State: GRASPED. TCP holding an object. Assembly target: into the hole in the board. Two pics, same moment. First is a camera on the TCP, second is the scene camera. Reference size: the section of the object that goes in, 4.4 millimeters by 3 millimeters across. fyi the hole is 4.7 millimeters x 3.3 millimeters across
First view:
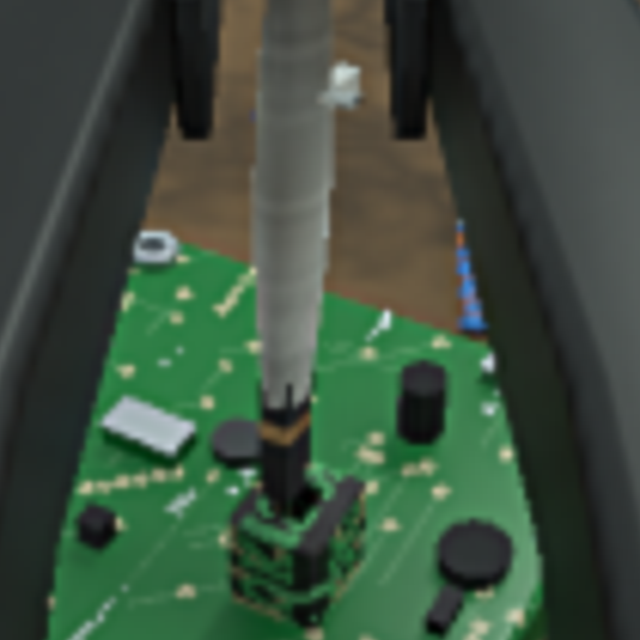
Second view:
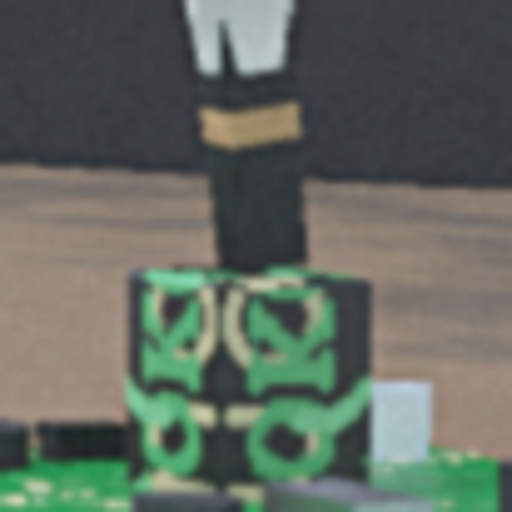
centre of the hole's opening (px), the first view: [297, 499]
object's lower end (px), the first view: [283, 488]
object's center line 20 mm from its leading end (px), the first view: [289, 313]
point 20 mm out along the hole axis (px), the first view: [299, 346]
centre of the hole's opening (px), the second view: [250, 273]
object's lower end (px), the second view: [263, 266]
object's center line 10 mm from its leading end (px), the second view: [248, 87]
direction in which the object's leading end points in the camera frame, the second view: [0.02, 0.92, 0.38]
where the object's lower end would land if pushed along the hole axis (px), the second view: [263, 276]
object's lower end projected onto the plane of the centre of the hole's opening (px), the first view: [283, 492]
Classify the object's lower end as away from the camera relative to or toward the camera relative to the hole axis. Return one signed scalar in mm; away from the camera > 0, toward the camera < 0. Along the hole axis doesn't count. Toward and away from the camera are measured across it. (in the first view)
0.9
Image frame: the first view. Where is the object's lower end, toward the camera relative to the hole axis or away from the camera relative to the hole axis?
away
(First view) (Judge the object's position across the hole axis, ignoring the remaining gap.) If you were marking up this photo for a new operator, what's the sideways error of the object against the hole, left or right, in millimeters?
Left, 1.3 mm
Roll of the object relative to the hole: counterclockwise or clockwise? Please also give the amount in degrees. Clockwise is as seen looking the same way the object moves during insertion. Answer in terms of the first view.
Can't tell exactly from this view: somewhere between 27 degrees clockwise and 3 degrees counterclockwise. A closer look or another angle would help.
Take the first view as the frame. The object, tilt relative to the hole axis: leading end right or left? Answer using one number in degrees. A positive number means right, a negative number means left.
-1
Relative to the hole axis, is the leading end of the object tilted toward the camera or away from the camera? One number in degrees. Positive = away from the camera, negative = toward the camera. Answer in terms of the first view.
-9
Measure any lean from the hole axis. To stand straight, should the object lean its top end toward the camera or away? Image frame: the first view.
toward
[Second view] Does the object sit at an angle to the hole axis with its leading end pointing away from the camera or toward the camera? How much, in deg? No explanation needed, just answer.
away, 7 degrees
